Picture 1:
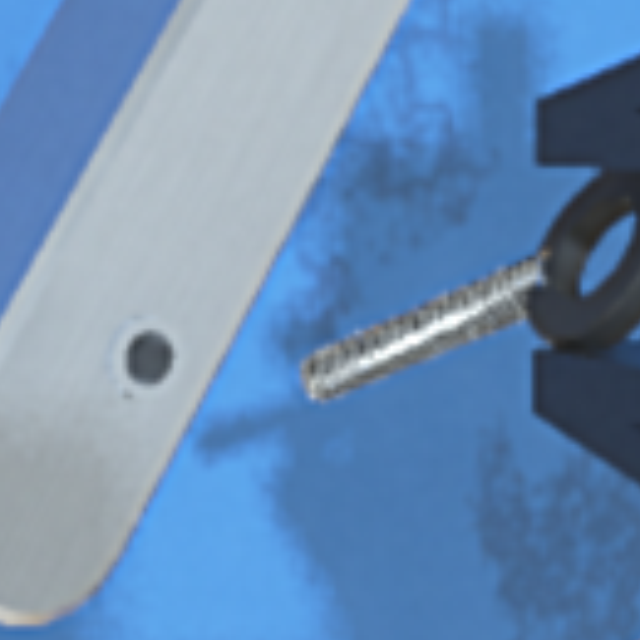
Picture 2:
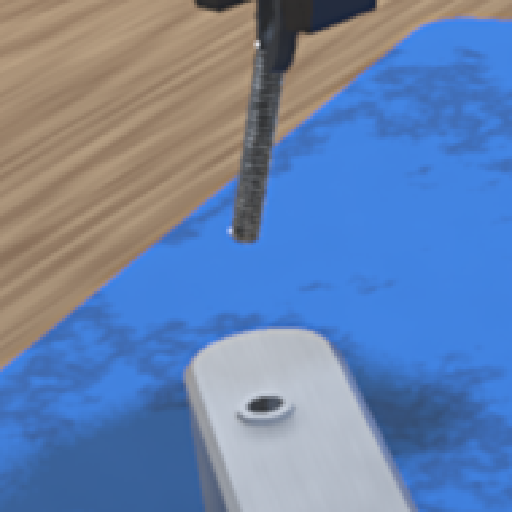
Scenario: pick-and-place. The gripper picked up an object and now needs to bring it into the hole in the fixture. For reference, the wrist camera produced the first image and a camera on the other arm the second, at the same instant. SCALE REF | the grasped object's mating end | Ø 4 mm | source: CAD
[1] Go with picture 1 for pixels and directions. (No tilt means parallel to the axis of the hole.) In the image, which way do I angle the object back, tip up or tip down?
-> Tip up

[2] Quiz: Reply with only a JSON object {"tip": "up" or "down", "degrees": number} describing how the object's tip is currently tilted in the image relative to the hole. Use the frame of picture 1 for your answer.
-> {"tip": "down", "degrees": 20}

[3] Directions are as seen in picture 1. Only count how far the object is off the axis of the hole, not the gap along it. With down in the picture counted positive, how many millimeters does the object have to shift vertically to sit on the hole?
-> 1.4 mm

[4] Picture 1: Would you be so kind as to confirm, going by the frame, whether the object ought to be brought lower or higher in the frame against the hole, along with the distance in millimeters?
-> Lower, 1.4 mm

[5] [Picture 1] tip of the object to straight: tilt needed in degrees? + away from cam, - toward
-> -5°
